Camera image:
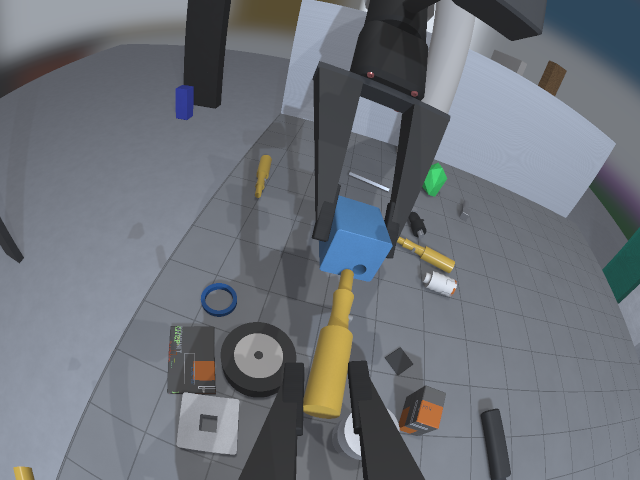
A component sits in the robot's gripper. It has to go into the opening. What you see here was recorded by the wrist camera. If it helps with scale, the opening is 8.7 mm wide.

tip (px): [347, 273]
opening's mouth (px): [359, 269]
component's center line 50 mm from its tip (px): [334, 342]
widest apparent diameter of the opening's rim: 14 px
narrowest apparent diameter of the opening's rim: 10 px
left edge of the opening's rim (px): [352, 270]
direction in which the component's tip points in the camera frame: [0.20, -0.60, 0.78]
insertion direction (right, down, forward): [0.00, -0.60, 0.80]
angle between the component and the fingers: 16 degrees
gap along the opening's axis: 1 mm
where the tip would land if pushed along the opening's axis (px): [347, 272]
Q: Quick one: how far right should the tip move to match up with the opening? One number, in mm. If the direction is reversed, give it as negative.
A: +8
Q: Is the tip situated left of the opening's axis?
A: yes
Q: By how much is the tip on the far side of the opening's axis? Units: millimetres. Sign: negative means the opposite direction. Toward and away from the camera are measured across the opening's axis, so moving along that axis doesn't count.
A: +1
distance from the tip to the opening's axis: 8 mm
